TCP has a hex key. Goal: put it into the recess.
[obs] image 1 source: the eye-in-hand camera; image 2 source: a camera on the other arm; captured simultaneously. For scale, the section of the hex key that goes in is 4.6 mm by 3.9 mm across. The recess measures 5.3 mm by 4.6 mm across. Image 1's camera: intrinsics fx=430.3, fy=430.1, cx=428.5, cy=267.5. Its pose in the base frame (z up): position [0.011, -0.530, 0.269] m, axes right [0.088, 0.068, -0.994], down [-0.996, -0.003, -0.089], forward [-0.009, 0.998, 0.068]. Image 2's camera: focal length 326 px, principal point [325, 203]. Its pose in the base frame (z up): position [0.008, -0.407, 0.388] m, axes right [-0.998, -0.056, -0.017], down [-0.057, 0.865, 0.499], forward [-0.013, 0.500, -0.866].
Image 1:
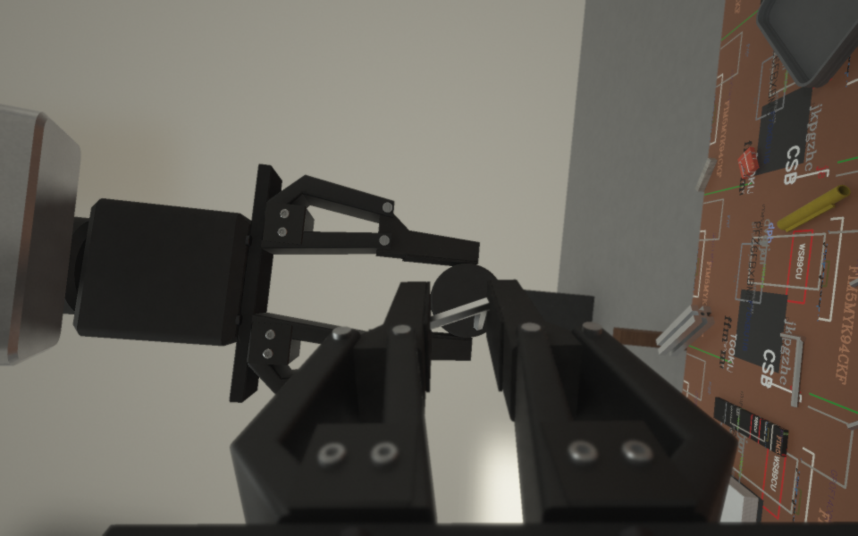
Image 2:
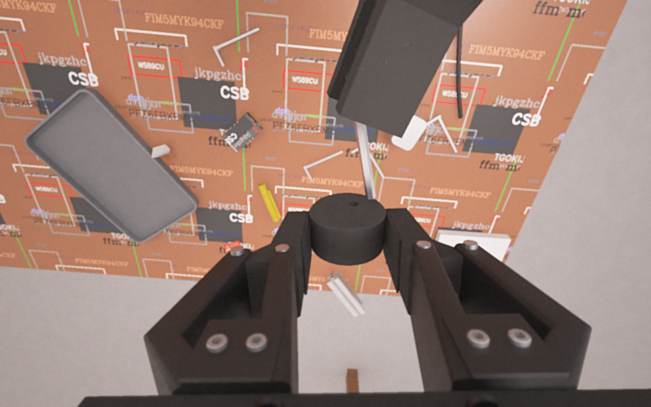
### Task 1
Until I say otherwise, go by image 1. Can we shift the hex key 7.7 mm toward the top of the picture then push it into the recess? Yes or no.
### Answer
No. Tilt the hex key's back end 3° right and 11° toward the bottom of the picture, pivoting on its tip. Turn it 17° clockwise, as seen from its back end. Then make that move, and push it straight in.
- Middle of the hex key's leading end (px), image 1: [478, 325]
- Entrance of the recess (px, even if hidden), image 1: [476, 308]
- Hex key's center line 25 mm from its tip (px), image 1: [479, 317]
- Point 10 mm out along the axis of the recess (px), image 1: [478, 308]
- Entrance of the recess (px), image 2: [354, 203]
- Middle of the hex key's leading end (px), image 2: [370, 197]
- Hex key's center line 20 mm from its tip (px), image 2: [364, 157]
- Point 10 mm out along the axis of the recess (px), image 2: [354, 183]
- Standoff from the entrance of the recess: 2.5 mm
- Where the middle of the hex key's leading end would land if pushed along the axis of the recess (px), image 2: [370, 202]
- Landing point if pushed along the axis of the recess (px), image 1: [477, 325]

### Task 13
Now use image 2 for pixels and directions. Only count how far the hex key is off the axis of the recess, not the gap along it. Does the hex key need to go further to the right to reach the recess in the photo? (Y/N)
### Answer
N

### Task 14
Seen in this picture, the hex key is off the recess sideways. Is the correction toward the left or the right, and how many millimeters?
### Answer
Toward the left, 7.4 mm
